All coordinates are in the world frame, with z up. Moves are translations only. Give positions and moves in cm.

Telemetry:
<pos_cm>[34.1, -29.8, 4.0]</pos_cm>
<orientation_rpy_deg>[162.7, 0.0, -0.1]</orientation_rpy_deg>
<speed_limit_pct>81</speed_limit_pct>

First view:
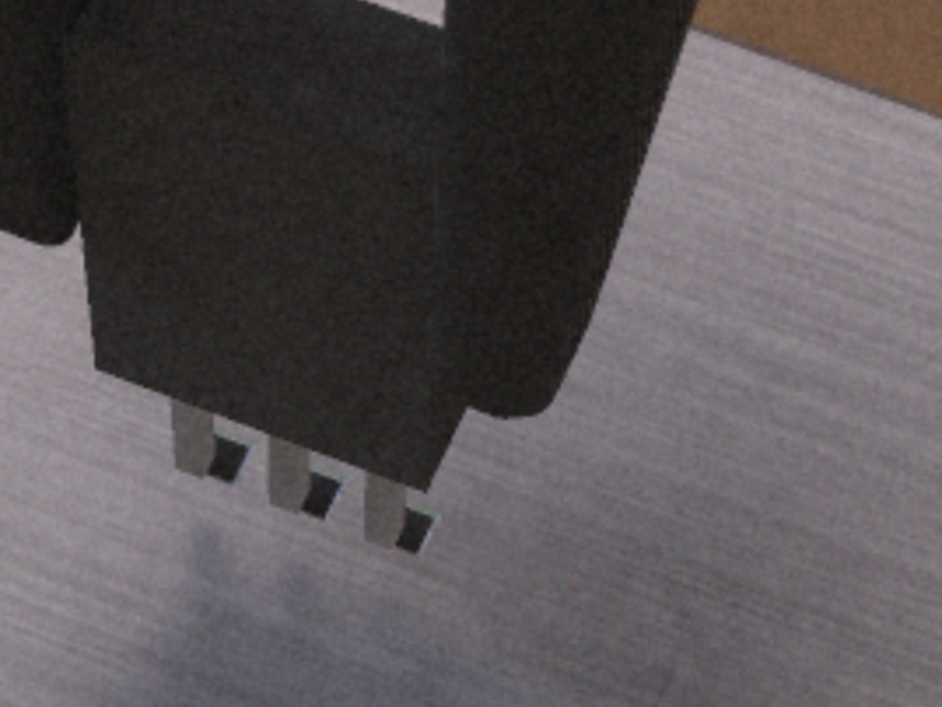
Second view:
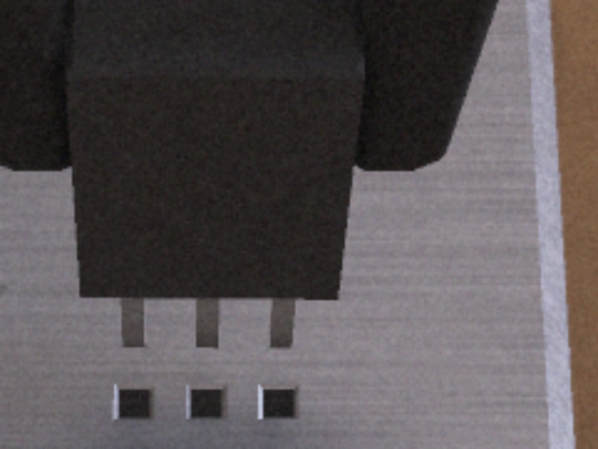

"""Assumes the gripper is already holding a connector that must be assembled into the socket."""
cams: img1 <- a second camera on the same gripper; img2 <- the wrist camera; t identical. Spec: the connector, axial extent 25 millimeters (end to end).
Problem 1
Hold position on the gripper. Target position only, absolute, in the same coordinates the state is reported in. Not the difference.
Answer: [34.1, -29.8, 4.0]
